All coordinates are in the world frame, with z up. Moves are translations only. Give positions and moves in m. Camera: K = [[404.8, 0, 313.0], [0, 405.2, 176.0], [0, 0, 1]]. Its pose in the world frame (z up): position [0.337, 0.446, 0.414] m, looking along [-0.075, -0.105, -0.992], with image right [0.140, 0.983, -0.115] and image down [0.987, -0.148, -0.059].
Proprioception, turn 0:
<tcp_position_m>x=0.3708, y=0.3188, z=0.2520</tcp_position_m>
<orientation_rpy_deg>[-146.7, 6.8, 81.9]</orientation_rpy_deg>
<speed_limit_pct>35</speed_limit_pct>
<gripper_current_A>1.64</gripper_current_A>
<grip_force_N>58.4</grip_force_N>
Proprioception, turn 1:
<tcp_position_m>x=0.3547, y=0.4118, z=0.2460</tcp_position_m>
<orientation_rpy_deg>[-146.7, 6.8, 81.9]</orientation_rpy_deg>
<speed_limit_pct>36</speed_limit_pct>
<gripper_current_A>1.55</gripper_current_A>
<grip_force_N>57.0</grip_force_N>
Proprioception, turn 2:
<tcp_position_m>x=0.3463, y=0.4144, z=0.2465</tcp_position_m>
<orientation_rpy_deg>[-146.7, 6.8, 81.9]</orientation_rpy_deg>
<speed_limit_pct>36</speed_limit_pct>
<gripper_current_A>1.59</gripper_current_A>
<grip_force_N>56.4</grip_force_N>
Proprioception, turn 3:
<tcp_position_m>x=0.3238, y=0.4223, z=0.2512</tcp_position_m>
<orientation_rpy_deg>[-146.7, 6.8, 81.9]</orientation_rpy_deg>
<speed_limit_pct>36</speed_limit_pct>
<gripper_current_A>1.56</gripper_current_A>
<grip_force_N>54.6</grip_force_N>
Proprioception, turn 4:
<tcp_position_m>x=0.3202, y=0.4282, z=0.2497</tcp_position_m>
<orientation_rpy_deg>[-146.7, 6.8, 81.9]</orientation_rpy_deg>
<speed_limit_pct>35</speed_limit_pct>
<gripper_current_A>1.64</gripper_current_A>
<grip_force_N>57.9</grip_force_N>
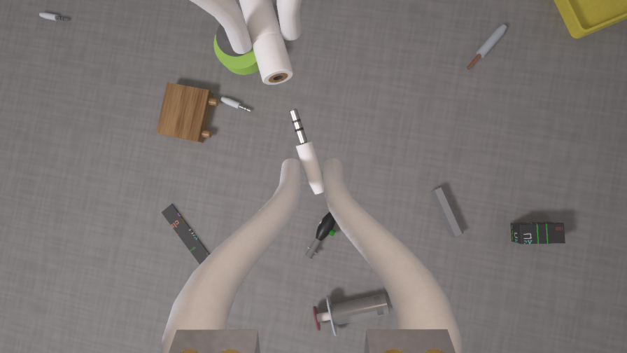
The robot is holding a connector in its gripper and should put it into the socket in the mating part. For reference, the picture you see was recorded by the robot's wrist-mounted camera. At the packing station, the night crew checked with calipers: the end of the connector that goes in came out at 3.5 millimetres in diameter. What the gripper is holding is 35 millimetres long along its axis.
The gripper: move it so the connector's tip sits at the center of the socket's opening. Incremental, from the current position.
x=-0.0134, y=-0.0039, z=0.0003
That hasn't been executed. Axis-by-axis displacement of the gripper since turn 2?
x=-0.0261, y=0.0138, z=0.0032
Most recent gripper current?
1.64 A
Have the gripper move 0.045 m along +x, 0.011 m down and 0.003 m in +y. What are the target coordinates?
x=0.3652, y=0.4312, z=0.2387
